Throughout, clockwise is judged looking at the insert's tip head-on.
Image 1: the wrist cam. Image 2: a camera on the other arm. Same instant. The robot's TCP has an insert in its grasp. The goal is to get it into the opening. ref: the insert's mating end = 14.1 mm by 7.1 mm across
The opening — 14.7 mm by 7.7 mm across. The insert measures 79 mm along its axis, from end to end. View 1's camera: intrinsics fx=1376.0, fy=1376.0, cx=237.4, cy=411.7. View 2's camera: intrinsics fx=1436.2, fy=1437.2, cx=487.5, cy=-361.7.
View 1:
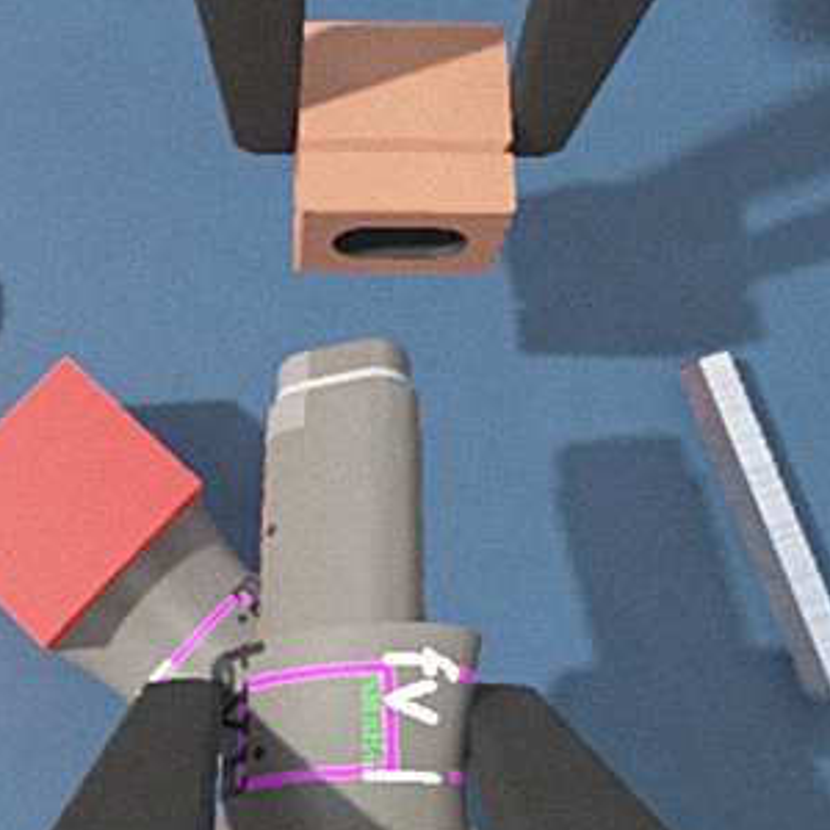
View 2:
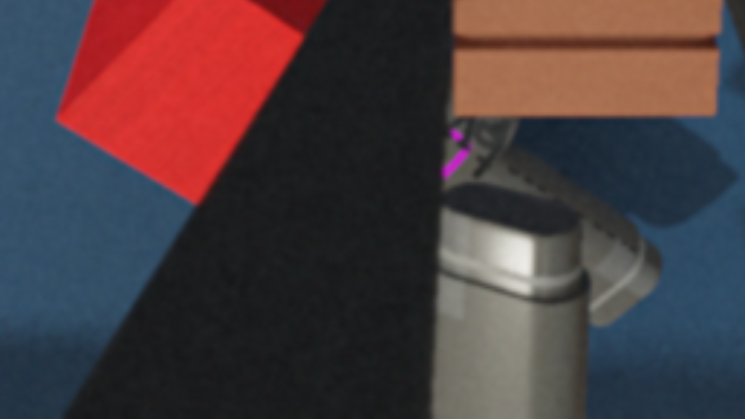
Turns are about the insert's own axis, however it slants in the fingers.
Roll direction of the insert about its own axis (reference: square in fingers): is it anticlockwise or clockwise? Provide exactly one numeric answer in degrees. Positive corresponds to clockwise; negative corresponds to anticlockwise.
26
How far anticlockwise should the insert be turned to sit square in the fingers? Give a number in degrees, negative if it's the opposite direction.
26
